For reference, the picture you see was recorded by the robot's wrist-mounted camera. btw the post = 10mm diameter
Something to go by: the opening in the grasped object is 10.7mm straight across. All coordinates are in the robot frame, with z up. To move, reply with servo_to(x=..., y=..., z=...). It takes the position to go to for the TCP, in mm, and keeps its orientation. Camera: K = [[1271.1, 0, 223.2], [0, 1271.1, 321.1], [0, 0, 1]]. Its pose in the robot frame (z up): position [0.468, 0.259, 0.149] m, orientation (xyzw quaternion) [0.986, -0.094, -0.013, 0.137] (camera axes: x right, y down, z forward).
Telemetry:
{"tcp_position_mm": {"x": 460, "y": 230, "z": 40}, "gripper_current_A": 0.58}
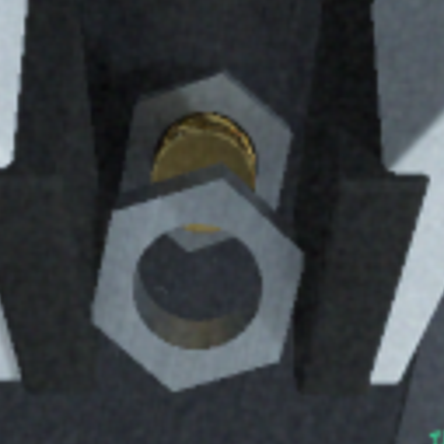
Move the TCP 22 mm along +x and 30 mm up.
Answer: servo_to(x=482, y=230, z=70)
